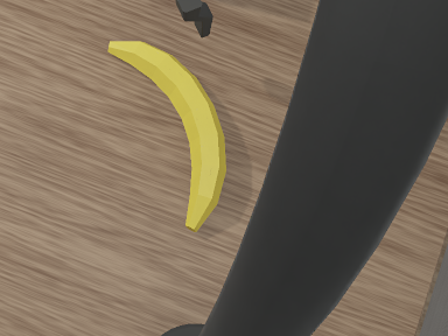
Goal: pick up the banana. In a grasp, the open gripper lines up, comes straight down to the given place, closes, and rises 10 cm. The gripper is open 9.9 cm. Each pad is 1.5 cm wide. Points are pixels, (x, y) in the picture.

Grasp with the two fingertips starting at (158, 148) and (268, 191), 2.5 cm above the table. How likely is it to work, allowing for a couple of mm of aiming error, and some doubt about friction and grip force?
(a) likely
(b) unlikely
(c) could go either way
b
